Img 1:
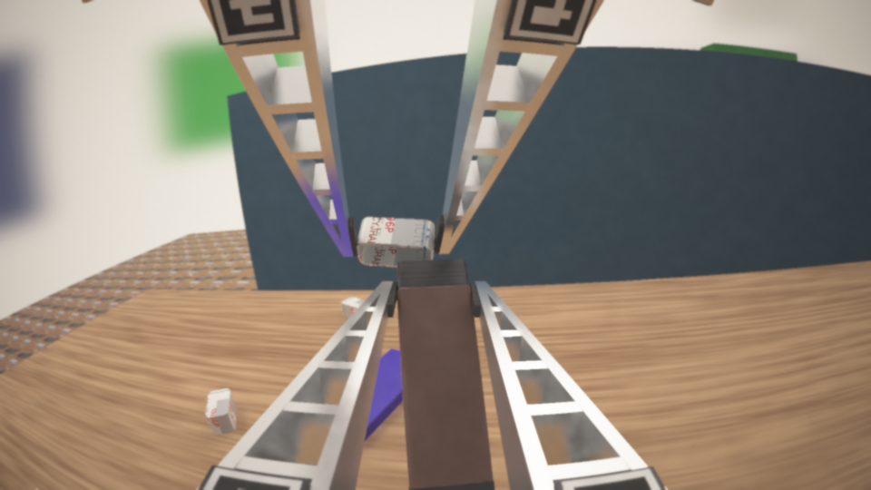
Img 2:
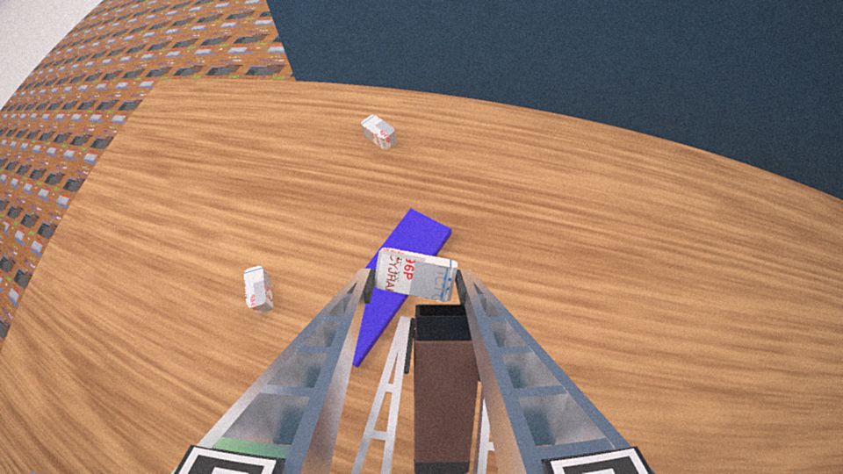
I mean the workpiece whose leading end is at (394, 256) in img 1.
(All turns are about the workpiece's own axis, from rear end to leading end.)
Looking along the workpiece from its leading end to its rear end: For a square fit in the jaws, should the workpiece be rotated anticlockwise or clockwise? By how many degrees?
Clockwise, 4.9 deg
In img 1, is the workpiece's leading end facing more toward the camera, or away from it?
Toward
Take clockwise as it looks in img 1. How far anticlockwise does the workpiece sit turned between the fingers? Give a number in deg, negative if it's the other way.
4.9
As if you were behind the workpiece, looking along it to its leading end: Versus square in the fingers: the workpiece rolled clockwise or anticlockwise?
Clockwise
